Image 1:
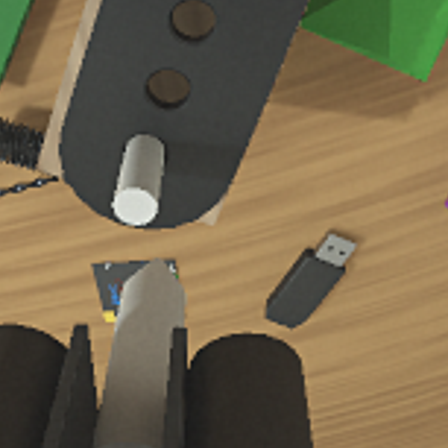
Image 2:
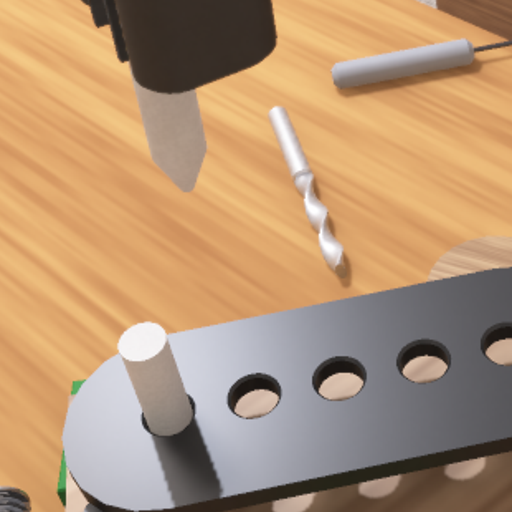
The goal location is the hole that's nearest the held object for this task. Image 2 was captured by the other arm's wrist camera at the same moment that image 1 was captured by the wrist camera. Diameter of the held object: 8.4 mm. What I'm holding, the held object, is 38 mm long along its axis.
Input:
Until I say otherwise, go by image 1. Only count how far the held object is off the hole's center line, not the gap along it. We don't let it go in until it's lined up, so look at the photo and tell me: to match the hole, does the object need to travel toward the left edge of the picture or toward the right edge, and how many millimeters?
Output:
Toward the left edge, 2.3 mm

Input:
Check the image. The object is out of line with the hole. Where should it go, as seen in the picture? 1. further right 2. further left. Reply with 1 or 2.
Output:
2

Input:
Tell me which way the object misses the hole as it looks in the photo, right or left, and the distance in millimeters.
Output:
Right, 2.3 millimeters

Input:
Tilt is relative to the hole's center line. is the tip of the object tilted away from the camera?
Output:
yes

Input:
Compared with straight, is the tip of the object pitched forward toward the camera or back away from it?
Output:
The tip is pitched back away from the camera.

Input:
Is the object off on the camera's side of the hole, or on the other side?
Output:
the other side

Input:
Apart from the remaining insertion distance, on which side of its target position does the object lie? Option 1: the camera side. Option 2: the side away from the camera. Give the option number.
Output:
2

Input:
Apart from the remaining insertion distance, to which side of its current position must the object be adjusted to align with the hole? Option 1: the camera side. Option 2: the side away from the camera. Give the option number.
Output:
1
